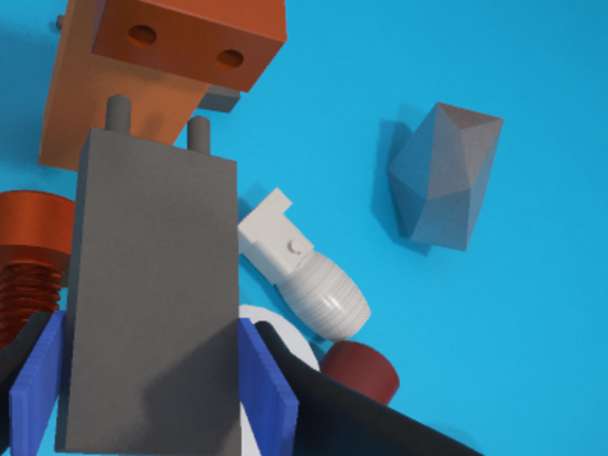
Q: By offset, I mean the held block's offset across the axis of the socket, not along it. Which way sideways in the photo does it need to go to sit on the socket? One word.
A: right

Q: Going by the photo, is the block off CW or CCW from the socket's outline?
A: It's off 2° CW.

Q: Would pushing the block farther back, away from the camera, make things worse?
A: Yes

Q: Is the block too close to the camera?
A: No.

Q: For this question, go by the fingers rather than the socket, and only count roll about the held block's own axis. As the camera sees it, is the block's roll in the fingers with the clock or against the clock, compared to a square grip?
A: with the clock

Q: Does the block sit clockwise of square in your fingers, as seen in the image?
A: Yes
